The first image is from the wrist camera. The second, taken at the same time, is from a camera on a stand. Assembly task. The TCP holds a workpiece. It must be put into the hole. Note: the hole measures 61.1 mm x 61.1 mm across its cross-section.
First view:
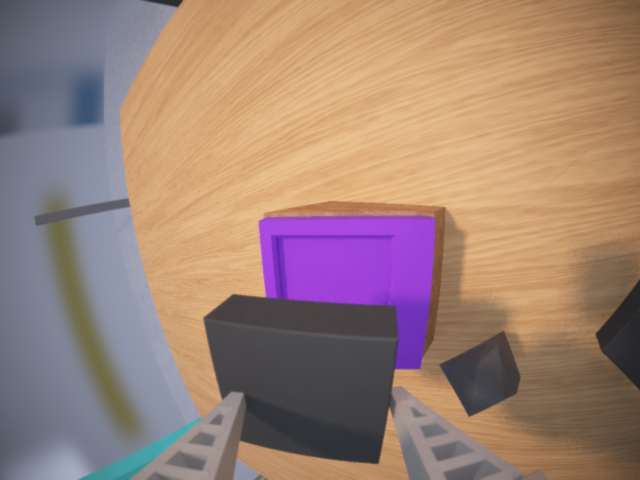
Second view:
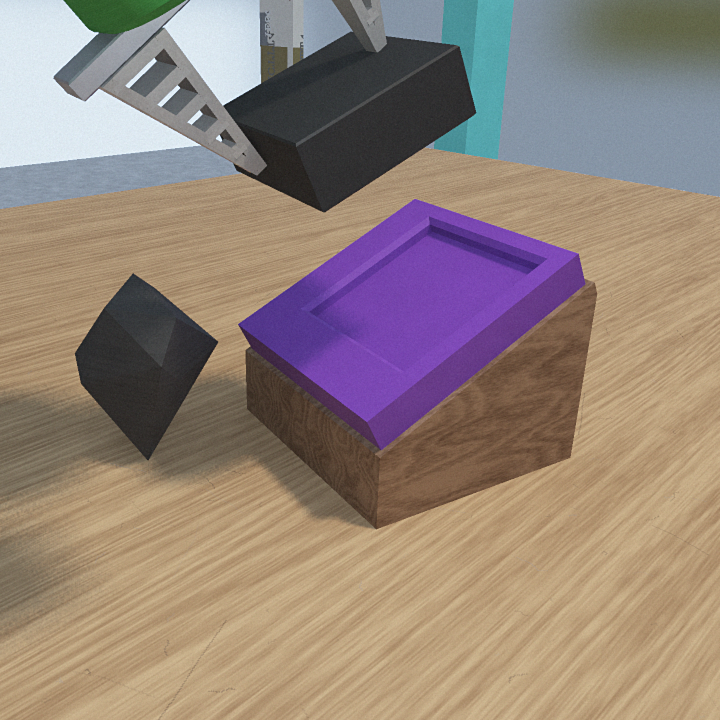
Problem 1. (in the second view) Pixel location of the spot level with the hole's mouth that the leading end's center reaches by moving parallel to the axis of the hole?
(403, 279)
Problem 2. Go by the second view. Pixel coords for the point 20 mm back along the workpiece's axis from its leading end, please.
(328, 86)
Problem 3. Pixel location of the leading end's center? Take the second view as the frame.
(350, 145)
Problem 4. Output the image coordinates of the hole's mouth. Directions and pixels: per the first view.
(333, 293)
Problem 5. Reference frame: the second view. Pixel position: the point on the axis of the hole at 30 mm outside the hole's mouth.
(389, 214)
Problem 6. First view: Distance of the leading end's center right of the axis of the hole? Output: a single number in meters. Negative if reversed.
0.003
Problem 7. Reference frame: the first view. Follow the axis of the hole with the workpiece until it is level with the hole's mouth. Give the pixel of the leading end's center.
(333, 306)
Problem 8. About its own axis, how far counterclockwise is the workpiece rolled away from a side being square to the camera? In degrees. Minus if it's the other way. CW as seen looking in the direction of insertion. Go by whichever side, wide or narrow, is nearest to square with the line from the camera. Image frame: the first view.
18.4
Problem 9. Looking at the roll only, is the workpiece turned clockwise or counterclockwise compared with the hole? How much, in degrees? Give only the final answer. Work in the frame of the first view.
Clockwise, 1.0°
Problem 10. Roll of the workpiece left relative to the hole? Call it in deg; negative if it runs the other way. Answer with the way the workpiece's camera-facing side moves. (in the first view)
-1.0
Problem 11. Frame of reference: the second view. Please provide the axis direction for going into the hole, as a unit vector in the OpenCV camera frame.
[0.35, 0.73, 0.59]
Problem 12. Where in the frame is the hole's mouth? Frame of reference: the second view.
(416, 285)
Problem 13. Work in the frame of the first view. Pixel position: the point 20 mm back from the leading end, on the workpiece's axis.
(298, 402)
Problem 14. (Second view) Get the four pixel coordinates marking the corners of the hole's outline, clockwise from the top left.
(306, 307), (428, 220), (539, 260), (402, 367)
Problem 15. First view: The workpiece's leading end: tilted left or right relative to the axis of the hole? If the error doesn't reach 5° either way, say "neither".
neither
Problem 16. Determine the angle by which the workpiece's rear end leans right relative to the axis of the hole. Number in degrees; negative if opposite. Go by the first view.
-1.3
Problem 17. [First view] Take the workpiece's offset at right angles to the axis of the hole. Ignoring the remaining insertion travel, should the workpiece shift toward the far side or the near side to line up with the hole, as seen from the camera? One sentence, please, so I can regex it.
It should shift toward the near side.
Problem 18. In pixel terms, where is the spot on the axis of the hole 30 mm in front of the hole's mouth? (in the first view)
(322, 320)
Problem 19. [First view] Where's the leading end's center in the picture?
(312, 368)
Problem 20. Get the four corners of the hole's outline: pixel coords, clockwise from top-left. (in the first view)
(274, 238), (391, 238), (387, 343), (284, 337)
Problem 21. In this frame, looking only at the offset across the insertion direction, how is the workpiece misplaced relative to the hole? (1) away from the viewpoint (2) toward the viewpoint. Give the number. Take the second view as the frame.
1
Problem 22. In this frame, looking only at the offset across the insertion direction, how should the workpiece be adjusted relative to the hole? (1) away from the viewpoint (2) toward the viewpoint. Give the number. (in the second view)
2
